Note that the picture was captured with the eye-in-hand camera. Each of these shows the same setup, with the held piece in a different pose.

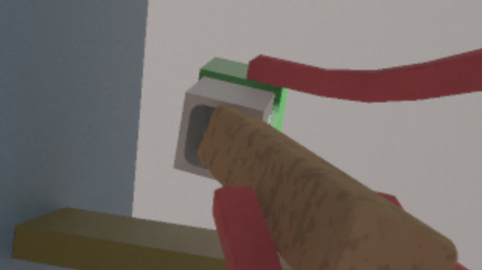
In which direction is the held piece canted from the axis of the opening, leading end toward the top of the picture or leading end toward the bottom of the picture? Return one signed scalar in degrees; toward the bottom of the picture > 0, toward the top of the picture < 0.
+3
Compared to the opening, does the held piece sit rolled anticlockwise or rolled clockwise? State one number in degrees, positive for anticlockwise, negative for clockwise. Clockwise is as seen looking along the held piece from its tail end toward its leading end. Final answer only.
-13
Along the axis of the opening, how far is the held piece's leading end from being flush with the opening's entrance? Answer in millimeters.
3.5 mm

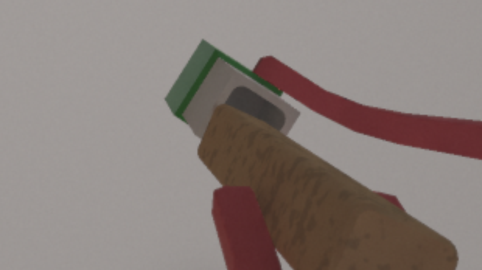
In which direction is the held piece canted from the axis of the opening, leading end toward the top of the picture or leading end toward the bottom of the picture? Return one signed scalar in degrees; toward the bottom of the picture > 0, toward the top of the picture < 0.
+3
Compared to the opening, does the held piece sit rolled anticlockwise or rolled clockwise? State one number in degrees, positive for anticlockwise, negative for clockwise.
+8
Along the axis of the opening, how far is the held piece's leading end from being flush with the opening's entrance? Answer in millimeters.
10.4 mm

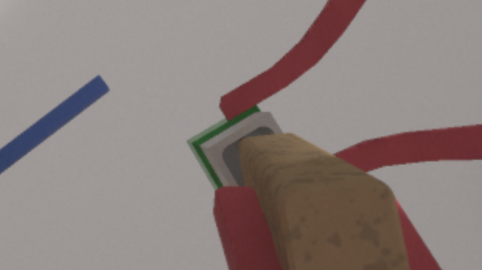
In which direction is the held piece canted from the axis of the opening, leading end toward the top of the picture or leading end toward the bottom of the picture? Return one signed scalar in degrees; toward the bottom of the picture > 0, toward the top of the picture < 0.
-3
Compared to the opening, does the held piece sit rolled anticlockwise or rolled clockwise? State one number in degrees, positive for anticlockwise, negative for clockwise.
-23
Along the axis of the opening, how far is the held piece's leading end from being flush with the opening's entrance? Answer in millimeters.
Can't tell exactly when looking along the axis: about 3 to 25 mm. A side view would settle it.

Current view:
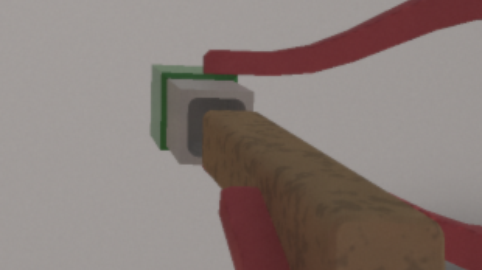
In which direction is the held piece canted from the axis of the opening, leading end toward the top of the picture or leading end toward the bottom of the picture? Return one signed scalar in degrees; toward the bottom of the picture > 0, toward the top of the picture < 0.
0
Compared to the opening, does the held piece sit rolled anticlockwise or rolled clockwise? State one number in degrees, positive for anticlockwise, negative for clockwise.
0
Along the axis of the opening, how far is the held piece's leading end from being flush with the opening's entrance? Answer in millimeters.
Can't tell exactly when looking along the axis: about 2 to 24 mm. A side view would settle it.

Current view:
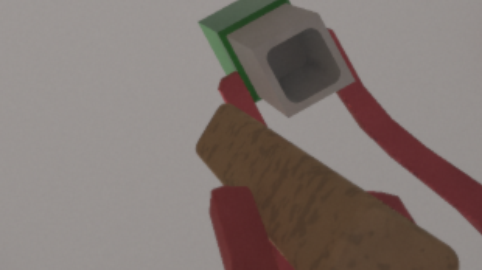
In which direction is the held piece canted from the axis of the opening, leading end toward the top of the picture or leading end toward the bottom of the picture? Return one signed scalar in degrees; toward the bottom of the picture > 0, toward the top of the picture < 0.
+5
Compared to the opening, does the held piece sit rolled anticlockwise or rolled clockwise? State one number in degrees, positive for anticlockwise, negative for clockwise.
+29
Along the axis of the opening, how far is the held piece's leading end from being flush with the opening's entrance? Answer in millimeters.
7.6 mm

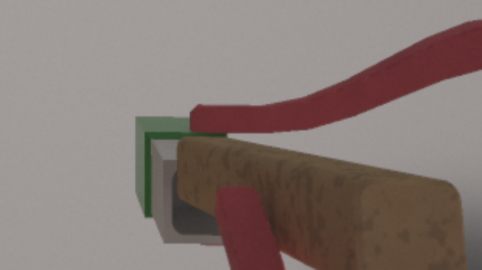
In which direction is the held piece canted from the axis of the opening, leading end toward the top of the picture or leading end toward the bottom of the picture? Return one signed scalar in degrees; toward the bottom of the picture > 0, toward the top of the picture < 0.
+7
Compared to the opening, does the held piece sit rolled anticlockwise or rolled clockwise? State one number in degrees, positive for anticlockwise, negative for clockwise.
-1
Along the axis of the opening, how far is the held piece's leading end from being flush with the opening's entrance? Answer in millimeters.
1.7 mm

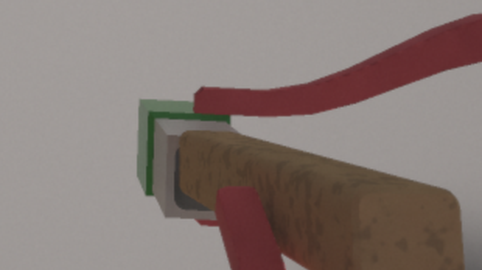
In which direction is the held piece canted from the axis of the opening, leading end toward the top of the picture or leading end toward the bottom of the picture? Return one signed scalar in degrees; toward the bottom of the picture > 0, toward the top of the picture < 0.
+5
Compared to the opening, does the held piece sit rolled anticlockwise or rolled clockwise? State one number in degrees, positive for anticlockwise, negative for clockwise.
+1
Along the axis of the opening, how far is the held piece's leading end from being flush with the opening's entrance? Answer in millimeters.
2.6 mm

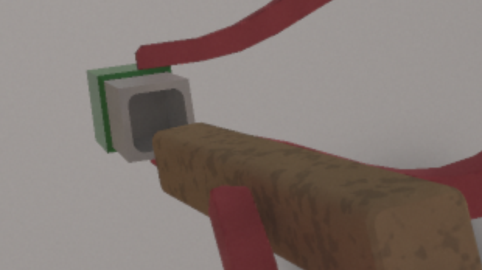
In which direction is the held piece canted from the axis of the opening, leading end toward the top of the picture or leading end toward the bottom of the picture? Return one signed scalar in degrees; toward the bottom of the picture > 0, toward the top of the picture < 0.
+2
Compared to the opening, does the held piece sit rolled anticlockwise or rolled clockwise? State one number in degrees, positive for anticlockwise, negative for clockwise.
+3
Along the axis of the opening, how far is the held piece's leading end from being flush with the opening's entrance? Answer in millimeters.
Can't tell exactly when looking along the axis: about 5 to 27 mm. A side view would settle it.
